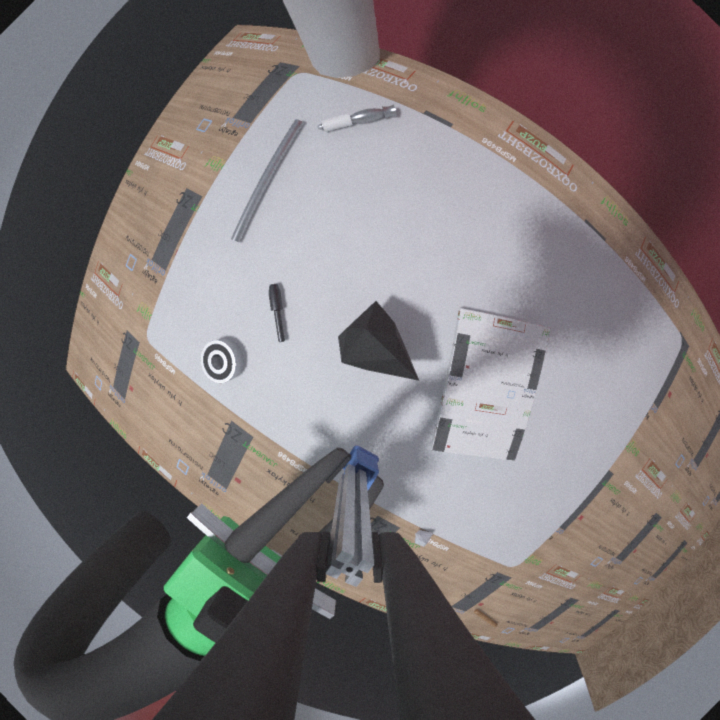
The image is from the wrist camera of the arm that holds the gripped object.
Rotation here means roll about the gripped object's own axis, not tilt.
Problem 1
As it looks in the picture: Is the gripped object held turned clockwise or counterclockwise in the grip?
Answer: clockwise

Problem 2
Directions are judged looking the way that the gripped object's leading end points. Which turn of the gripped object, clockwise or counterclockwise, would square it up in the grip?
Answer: counterclockwise

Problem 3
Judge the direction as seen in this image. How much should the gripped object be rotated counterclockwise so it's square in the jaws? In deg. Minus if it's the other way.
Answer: 30

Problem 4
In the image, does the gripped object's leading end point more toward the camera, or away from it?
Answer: away
